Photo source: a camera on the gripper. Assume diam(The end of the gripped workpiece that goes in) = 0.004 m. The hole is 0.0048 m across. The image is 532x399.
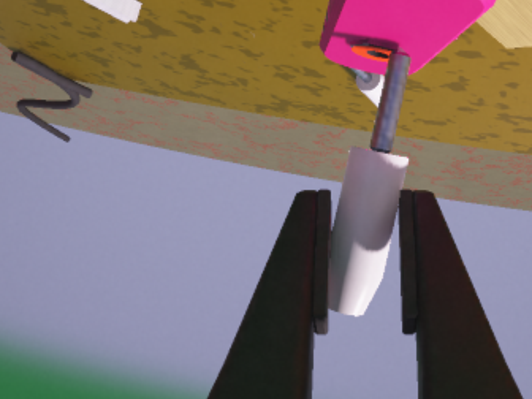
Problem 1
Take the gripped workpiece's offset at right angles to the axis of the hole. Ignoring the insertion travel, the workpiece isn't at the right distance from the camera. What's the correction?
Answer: Move it farther from the camera.

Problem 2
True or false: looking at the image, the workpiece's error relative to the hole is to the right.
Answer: True

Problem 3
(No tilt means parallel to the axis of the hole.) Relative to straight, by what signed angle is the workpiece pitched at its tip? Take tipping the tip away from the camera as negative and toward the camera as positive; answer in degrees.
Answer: +6°

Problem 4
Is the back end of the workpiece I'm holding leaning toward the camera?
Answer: No.
